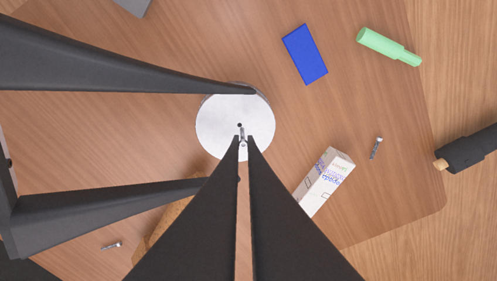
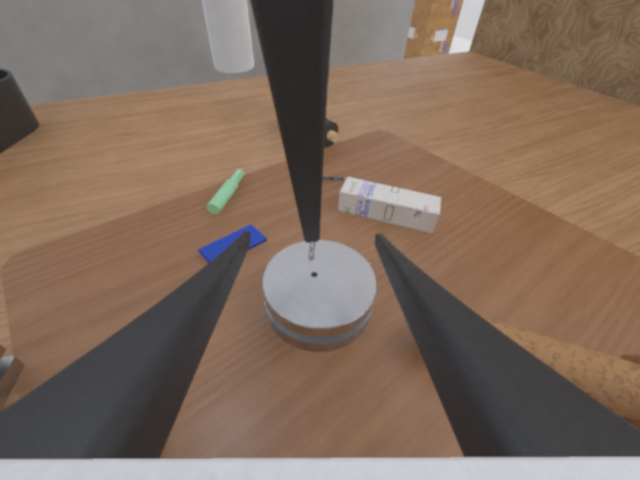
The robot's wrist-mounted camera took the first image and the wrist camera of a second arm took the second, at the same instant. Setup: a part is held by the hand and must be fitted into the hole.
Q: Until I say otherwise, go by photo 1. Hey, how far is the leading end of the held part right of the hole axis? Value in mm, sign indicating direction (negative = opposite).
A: 1
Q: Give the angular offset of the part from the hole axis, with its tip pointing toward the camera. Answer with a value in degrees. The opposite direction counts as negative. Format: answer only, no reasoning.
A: 1
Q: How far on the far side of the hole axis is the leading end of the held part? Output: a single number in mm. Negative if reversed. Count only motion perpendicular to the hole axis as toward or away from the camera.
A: -1
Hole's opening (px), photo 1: [239, 125]
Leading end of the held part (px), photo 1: [242, 129]
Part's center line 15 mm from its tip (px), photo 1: [242, 140]
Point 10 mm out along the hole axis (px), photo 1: [240, 131]
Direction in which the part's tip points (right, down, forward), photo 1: [-0.06, -0.48, 0.88]
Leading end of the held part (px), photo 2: [311, 258]
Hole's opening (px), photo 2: [314, 274]
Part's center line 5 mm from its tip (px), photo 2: [311, 250]
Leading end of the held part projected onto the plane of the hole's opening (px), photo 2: [310, 272]
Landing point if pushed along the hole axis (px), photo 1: [241, 122]
